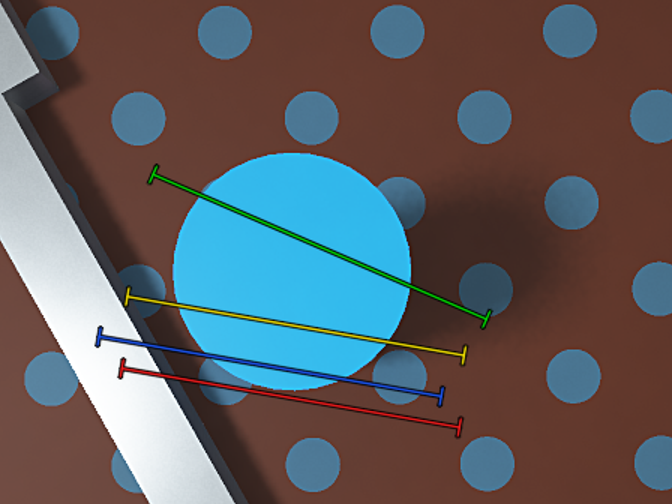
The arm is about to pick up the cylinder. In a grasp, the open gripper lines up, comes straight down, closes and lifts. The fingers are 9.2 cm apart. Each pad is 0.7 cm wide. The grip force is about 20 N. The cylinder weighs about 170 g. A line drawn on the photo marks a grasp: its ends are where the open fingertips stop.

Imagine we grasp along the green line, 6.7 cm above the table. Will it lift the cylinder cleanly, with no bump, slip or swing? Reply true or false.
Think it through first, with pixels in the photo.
Open fingertips: (153, 174) and (486, 319)
Way in: clear.
The fingers overlap it by 2.0 cm from their tips.
Width at the pads: 5.0 cm
Once gripped, the pads press on it about 15° from head-on.
Weight: about 170 g
Center of mass: (306, 290), 1.0 cm horizontally from the middle of where it's gripped
The pads can hold that.
Answer: true
